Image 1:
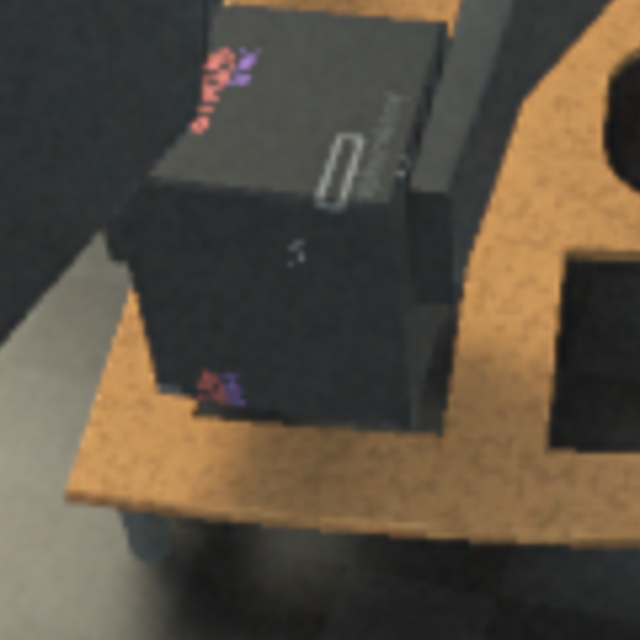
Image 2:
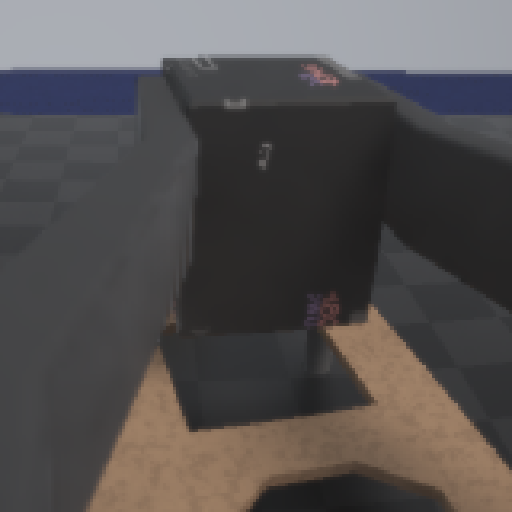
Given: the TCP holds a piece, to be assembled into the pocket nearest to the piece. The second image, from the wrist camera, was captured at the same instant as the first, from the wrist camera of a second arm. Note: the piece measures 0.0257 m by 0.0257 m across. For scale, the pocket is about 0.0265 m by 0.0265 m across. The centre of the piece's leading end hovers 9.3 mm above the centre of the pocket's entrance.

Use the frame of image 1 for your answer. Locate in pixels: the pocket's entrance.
(335, 333)

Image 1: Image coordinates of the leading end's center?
(314, 320)

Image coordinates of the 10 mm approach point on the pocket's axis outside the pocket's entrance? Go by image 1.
(328, 272)

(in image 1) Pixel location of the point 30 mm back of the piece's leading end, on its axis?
(286, 107)

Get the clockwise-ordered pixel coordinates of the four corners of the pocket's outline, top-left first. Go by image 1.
(240, 239), (469, 251), (443, 436), (191, 417)

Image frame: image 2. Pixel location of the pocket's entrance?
(258, 364)

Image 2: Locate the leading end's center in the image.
(254, 287)

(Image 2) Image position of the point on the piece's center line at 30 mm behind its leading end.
(268, 86)

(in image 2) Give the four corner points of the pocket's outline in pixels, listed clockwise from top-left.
(151, 325), (311, 309), (378, 404), (188, 432)

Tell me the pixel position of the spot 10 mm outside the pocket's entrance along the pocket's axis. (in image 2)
(265, 304)

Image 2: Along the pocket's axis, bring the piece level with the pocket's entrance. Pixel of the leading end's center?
(249, 341)

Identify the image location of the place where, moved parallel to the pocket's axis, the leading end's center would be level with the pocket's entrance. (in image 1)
(322, 376)

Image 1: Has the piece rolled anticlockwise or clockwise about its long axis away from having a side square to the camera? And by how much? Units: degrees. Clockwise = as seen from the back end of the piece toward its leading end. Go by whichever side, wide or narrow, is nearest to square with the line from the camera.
Clockwise, 20 degrees

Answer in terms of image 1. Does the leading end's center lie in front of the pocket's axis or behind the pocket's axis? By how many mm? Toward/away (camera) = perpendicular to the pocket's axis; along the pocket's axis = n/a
In front, 5.9 mm

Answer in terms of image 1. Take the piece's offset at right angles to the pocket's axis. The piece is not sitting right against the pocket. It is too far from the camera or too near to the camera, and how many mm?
Too near to the camera, by 5.9 mm.

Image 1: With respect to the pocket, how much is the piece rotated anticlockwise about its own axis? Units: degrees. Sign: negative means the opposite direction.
-4

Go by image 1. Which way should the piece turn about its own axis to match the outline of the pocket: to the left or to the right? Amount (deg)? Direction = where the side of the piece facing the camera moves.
Right, 4 degrees

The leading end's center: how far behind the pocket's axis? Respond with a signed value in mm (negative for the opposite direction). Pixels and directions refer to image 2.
6.0
